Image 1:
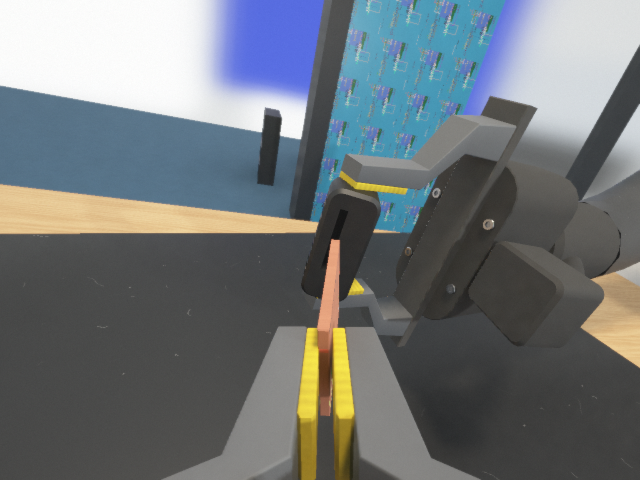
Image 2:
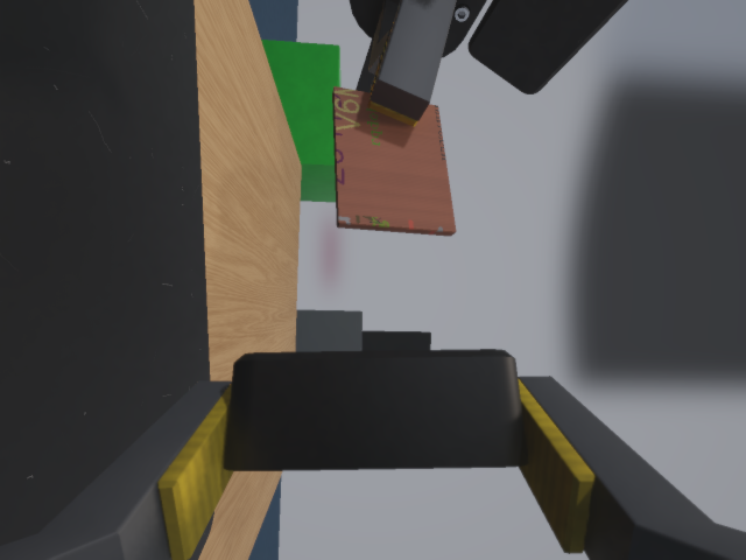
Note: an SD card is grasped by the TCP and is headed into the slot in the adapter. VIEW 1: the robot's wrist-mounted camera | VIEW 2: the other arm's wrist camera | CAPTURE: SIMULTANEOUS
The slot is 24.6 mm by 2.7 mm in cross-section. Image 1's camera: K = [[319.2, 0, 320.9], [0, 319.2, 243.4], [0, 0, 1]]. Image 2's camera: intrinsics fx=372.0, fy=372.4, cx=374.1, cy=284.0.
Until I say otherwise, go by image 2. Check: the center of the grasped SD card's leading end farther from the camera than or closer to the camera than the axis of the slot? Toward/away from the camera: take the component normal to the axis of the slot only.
closer

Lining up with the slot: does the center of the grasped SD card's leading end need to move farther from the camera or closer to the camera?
farther

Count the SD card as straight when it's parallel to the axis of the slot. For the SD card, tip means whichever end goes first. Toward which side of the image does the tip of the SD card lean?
Right

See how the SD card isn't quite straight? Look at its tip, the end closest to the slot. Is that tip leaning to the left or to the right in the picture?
Right

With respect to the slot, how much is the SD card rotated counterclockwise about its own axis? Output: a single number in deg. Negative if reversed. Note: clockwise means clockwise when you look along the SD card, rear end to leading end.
16.6

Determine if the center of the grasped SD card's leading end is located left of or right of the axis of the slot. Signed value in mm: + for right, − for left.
2

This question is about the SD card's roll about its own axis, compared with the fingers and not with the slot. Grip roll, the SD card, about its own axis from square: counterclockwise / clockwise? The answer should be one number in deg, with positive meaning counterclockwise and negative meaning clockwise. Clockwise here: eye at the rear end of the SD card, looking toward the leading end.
0.7
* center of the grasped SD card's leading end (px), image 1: [335, 277]
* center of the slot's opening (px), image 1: [333, 242]
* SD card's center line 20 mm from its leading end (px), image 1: [329, 330]
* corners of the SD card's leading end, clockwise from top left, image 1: [331, 239], [339, 239], [338, 311], [331, 311]
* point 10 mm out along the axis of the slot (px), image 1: [331, 256]
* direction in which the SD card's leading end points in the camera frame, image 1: [0.10, -0.49, 0.86]
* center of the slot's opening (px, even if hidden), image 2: [392, 358]
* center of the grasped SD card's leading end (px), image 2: [398, 230]
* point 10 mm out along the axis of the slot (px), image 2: [391, 303]
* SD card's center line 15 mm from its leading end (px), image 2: [392, 164]
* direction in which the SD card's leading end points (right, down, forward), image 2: [0.06, 0.95, -0.31]
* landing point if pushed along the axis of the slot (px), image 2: [403, 357]
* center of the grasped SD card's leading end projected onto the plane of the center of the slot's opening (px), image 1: [338, 238]

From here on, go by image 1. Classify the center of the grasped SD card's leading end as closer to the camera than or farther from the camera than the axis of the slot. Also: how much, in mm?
1 mm closer

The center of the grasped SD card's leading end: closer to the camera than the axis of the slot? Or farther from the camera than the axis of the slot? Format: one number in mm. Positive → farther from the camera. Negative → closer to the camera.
-1
